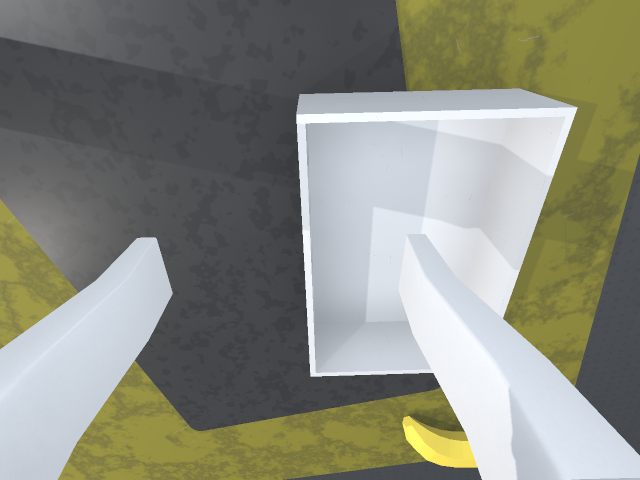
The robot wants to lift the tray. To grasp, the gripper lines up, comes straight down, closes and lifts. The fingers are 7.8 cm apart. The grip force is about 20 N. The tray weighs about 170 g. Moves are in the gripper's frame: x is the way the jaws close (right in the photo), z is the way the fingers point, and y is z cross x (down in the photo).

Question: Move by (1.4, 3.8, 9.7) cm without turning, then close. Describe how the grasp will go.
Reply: It's held firmly, and lifts cleanly.

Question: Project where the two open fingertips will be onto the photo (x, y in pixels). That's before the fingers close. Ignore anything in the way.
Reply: (257, 223) and (382, 221)

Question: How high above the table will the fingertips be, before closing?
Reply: 2.4 cm
